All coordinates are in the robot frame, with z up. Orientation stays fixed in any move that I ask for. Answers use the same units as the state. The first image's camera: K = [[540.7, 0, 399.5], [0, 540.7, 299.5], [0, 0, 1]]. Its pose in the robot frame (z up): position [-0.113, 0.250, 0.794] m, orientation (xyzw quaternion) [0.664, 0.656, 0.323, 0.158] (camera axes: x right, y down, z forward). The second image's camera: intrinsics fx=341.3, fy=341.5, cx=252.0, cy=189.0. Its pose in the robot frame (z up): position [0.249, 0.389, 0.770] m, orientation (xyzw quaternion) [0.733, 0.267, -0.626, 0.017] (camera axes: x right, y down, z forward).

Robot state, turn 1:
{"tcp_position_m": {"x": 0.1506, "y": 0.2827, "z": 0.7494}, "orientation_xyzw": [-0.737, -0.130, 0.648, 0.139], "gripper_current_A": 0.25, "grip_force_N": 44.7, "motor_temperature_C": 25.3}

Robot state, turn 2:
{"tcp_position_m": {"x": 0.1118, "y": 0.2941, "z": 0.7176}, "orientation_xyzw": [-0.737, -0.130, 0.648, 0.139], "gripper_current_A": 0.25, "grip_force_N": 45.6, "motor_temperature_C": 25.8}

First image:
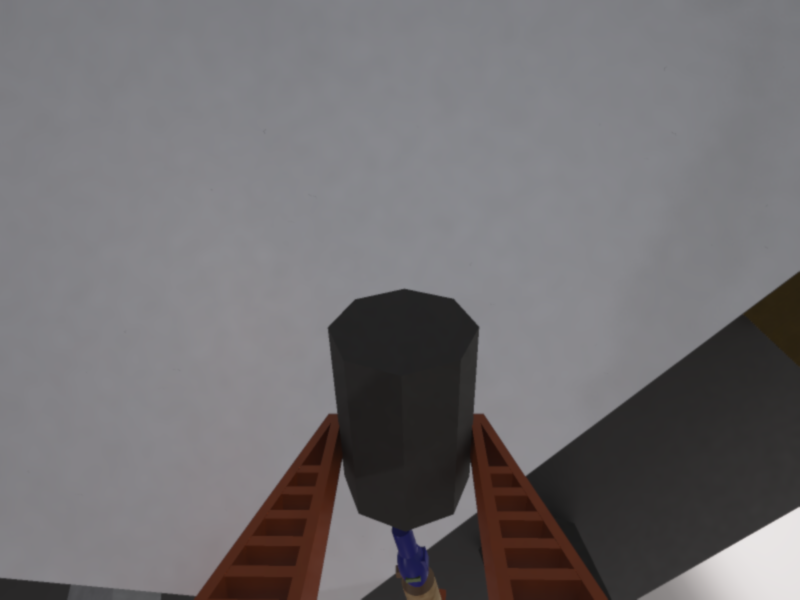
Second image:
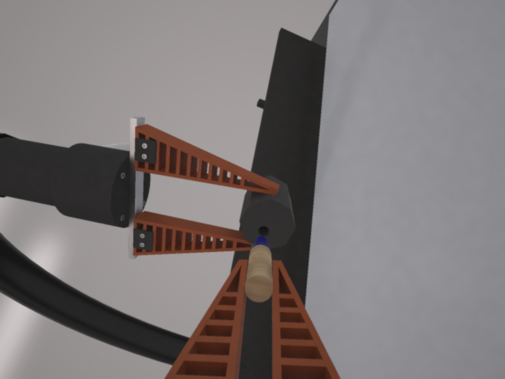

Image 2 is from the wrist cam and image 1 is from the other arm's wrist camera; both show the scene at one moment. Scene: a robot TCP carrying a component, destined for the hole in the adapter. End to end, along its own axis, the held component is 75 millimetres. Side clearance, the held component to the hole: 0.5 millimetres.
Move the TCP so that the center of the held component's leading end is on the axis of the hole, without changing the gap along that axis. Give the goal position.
{"x": 0.1123, "y": 0.2919, "z": 0.7154}
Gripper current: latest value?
0.25 A
